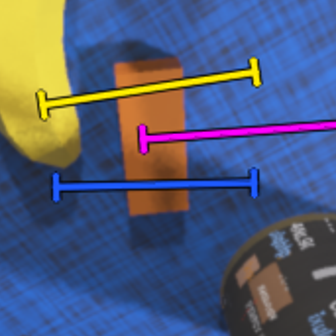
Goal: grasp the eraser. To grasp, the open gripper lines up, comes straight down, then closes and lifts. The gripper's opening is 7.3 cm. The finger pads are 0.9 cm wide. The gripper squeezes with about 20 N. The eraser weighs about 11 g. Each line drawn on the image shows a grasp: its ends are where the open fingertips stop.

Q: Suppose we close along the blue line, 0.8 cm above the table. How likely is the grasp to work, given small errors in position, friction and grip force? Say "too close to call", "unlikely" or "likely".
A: likely
